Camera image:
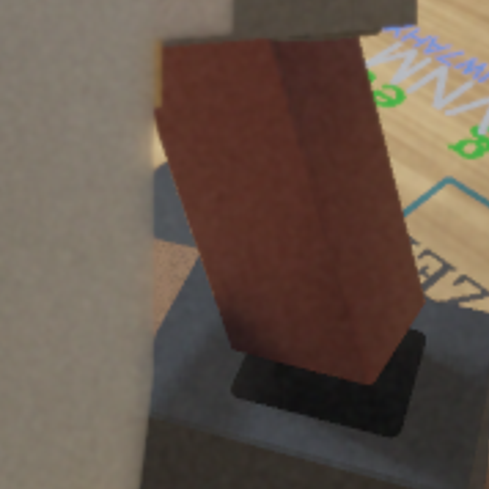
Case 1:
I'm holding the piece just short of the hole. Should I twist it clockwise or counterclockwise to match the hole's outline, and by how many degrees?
Counterclockwise, 12.3 degrees.
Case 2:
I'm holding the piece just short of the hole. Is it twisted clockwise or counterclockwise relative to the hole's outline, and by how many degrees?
Clockwise, 12.3 degrees.
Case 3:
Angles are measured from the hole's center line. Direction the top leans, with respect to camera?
Away from the camera.
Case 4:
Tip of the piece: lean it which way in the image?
Left
